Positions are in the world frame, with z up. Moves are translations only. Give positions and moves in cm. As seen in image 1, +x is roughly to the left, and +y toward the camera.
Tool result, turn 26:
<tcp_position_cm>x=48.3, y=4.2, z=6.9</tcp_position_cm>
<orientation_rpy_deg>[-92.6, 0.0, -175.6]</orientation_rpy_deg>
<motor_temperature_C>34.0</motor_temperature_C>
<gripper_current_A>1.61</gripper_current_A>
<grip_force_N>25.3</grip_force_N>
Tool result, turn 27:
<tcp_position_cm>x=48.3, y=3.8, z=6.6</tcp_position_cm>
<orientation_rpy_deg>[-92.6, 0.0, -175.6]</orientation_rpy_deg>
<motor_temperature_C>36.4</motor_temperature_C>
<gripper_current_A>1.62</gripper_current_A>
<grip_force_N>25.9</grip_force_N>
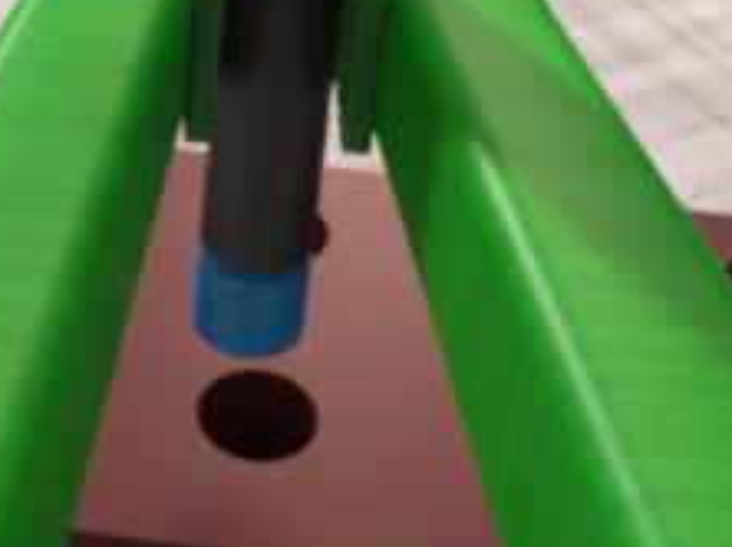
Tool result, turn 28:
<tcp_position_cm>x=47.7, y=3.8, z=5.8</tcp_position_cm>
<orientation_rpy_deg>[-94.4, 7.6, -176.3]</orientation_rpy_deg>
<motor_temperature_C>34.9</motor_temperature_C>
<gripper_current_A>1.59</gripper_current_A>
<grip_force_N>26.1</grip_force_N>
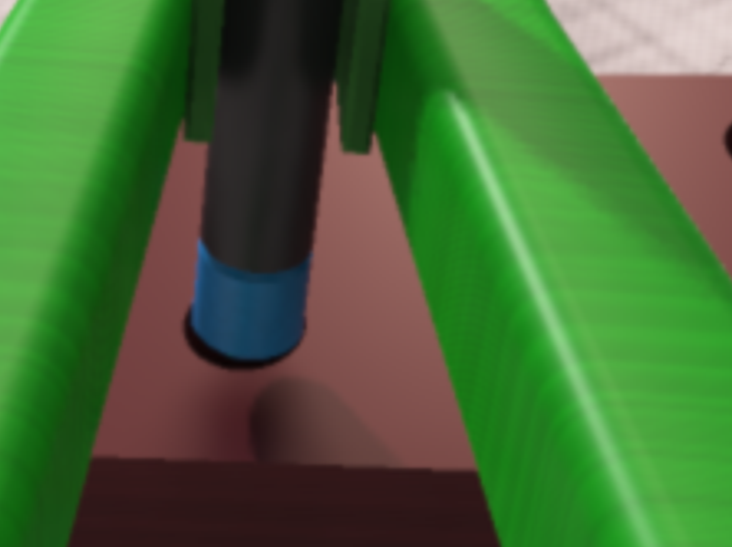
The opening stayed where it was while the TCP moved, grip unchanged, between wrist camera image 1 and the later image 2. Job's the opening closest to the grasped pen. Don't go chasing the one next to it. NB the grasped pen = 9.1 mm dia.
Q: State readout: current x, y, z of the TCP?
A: x=47.7, y=3.8, z=5.8
